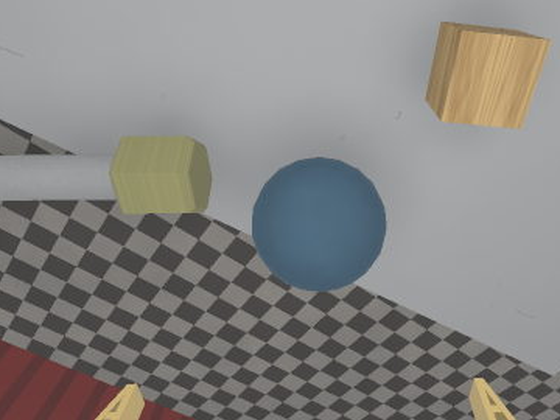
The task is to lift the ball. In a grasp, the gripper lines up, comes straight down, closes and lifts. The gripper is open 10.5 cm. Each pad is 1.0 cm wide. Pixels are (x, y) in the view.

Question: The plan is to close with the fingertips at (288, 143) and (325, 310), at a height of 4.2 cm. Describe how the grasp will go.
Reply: It's held firmly, and lifts cleanly.
